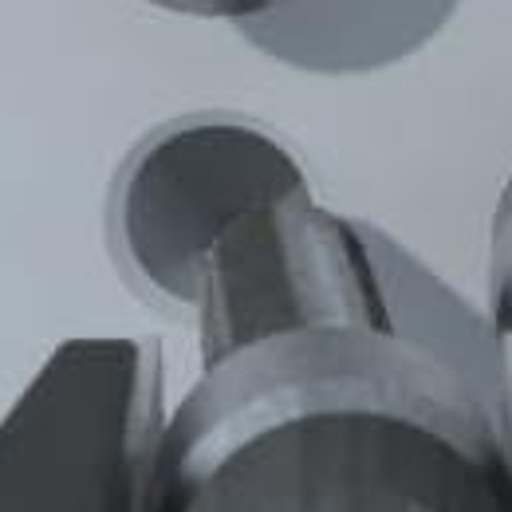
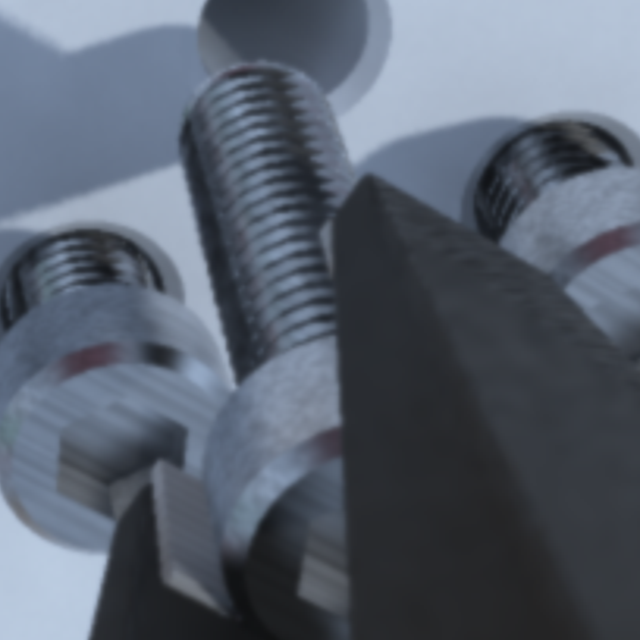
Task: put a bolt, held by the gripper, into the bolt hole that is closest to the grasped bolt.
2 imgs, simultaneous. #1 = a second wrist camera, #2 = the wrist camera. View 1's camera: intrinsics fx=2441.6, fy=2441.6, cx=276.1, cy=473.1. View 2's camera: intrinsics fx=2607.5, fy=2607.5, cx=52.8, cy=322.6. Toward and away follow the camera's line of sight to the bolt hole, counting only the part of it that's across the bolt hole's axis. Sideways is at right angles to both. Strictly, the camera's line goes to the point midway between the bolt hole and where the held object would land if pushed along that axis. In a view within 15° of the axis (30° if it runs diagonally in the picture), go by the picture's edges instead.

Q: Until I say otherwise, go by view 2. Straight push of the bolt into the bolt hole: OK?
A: No. Tilt the bolt's rear end 3 degrees right and 3 degrees towards the camera, pivoting on its leading end. Shift the bolt 5.0 mm right and 1.3 mm towards the camera. Then slide it straight in.
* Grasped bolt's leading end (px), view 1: (284, 281)
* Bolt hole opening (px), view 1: (217, 222)
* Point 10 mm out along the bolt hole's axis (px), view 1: (211, 261)
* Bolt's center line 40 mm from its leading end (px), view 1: (325, 487)
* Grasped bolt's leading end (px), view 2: (254, 128)
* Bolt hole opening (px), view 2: (286, 38)
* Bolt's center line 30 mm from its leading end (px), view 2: (321, 353)
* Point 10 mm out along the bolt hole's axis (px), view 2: (312, 92)
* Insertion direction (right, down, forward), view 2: [-0.11, -0.49, 0.87]
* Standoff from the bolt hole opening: 9.0 mm
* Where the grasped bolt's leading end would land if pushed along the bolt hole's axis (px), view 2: (233, 79)
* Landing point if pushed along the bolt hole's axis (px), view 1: (286, 246)
